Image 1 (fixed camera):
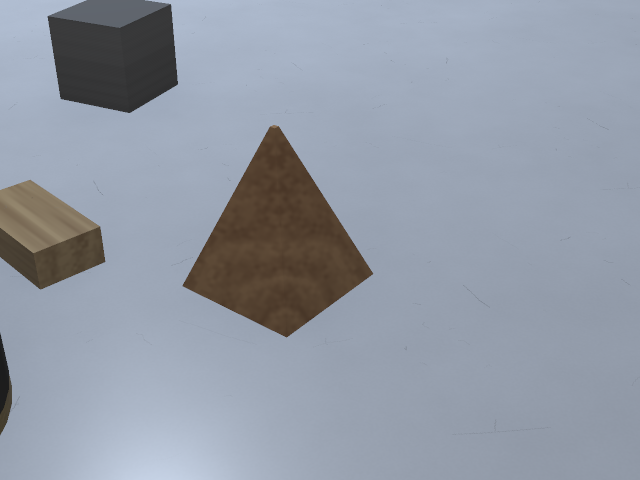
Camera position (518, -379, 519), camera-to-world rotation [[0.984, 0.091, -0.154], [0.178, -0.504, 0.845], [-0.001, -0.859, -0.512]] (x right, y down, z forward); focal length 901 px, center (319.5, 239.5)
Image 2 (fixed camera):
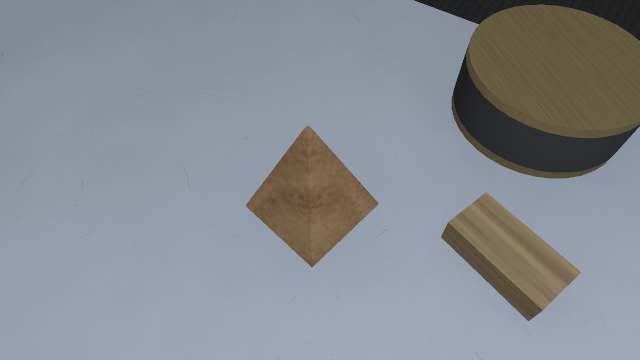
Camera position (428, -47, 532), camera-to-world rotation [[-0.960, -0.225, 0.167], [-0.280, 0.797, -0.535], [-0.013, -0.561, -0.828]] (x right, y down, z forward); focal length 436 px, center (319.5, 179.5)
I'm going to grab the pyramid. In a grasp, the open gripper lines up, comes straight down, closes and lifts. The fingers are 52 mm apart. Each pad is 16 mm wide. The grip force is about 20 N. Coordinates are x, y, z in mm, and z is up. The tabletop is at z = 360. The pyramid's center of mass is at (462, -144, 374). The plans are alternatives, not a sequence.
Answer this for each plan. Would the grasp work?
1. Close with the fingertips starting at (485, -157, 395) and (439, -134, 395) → Yes.
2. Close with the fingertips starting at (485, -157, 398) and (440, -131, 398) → Yes.
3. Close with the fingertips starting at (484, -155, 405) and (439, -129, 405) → Yes.
